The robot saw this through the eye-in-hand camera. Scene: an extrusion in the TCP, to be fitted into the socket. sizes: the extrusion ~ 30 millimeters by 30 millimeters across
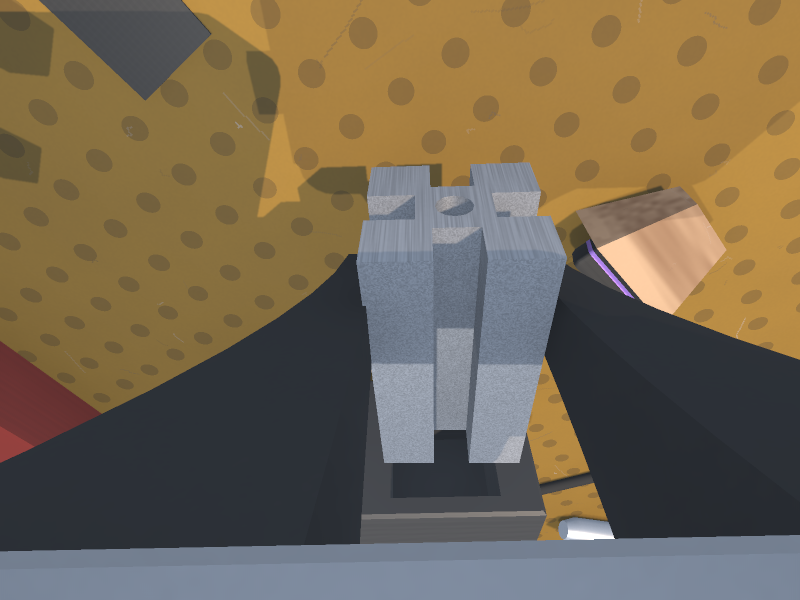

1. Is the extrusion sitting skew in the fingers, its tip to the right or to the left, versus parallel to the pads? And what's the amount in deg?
Right, 1°
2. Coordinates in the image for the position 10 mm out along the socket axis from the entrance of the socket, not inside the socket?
(442, 428)
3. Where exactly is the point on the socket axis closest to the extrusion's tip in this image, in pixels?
(445, 384)
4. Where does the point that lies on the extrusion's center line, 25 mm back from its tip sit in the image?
(450, 336)
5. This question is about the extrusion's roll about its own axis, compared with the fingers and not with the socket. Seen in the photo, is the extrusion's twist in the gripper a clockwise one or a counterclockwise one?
It's a clockwise twist.
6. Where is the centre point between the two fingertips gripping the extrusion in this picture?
(446, 271)
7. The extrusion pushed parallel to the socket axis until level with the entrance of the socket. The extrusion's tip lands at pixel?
(443, 468)
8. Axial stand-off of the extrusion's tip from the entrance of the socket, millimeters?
29.6 mm
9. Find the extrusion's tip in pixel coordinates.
(448, 406)
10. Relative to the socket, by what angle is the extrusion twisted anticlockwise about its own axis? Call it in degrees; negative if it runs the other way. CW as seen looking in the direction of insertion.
-2
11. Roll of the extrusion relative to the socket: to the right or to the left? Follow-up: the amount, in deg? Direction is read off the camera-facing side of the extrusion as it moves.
Left, 2°
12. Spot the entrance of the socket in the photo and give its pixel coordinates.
(441, 447)
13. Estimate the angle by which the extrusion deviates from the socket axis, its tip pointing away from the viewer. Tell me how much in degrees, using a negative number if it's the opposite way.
1
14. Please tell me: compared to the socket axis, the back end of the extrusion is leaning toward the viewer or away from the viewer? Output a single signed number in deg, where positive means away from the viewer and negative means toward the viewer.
-1
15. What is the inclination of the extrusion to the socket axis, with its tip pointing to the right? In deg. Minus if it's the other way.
1
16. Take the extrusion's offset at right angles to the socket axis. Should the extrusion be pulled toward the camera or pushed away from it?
pushed
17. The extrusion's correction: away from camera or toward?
Away from the camera.
